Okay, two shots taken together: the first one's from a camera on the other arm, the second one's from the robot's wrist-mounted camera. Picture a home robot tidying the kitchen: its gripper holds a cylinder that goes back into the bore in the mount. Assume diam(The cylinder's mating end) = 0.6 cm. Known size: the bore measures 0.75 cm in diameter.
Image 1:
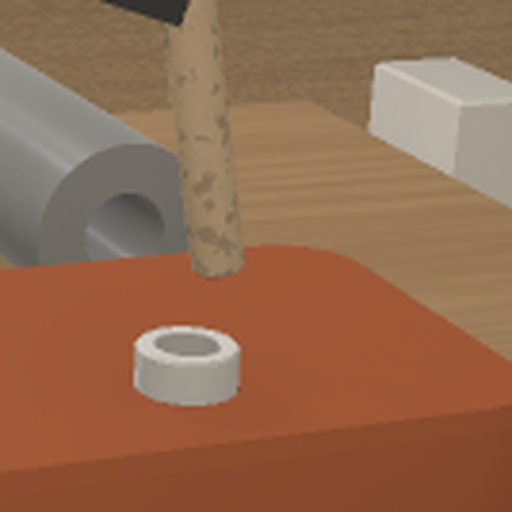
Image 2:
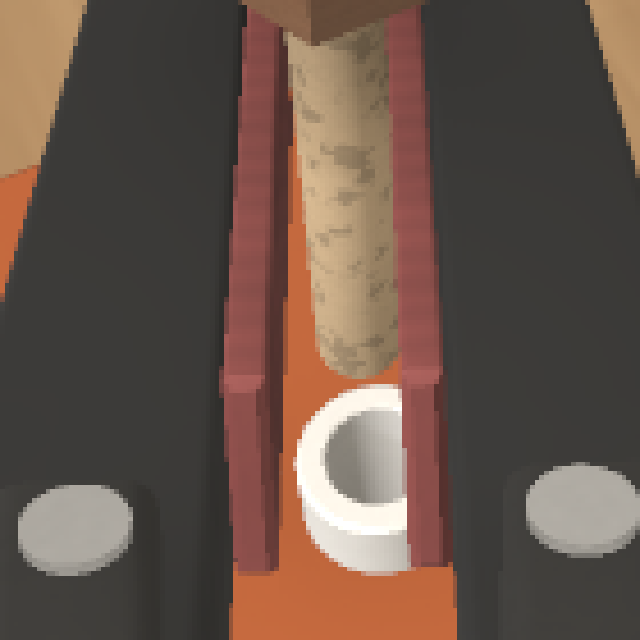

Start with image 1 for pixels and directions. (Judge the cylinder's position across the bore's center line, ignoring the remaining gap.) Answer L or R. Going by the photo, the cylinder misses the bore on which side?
R
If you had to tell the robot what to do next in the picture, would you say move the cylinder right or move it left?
I'd say move it left.
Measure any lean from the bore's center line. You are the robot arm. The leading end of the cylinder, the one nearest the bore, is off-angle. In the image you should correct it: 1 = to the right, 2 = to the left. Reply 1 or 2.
2
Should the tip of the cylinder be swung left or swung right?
It should be swung left.
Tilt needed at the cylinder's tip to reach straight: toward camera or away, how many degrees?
Toward, 4°
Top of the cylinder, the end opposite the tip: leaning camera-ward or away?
Camera-ward
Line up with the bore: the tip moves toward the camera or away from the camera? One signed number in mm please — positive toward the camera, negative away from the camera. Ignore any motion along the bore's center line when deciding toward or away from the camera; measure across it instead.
0.6
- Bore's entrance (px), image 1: (188, 344)
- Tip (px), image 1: (218, 269)
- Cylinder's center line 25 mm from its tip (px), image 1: (193, 56)
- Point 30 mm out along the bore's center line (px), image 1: (205, 87)
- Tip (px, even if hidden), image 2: (360, 340)
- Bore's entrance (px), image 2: (377, 454)
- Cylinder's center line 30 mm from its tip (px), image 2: (342, 114)
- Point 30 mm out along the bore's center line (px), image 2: (335, 175)
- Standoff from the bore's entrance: 9.0 mm
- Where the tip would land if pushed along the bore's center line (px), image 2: (371, 418)
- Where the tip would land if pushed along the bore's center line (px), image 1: (213, 343)
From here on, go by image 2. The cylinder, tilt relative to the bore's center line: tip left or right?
Left
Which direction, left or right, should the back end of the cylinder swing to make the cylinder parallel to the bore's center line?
Left
